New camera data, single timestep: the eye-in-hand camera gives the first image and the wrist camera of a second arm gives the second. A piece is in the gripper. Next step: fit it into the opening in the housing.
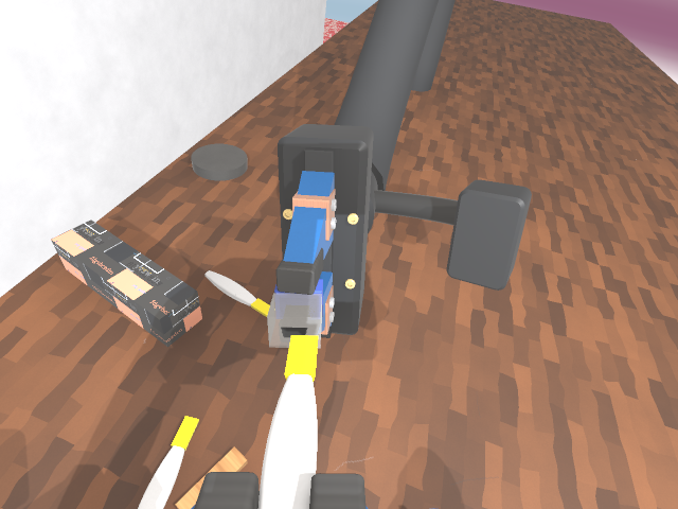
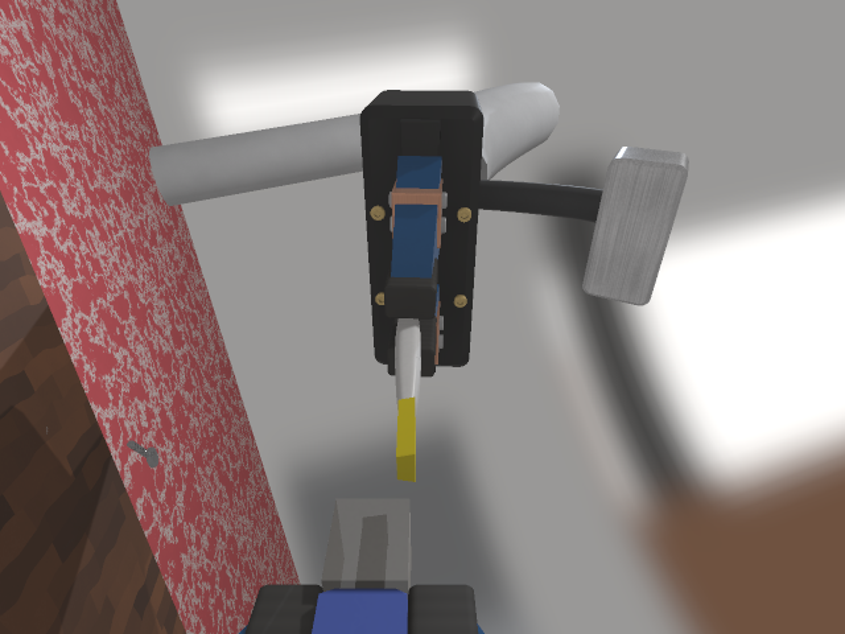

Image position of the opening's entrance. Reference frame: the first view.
[294, 332]

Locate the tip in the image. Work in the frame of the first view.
[304, 339]

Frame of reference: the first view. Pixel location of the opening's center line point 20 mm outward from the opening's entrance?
[287, 376]

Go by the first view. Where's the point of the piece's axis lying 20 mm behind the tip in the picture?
[298, 390]

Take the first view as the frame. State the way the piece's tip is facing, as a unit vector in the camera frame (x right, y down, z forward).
[0.00, -0.45, 0.89]

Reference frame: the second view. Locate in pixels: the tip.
[406, 468]

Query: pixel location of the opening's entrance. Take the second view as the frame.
[375, 530]

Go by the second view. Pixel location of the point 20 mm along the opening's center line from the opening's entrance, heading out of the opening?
[383, 447]

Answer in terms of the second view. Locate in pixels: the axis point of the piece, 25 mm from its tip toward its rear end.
[407, 385]

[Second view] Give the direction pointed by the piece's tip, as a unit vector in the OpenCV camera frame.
[0.01, 0.52, -0.86]

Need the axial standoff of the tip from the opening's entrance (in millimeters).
10.2

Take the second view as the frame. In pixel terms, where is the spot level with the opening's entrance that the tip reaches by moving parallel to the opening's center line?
[404, 514]

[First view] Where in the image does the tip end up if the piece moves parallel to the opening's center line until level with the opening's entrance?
[307, 319]

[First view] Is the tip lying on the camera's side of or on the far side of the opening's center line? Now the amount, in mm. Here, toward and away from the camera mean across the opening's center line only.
5.8 mm to the camera's side

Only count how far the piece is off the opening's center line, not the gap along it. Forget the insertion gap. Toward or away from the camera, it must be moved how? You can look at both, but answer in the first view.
Away from the camera

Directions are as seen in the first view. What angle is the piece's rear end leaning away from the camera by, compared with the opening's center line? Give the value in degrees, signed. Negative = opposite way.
1

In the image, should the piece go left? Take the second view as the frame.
Yes

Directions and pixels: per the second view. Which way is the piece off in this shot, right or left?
It's off to the right.
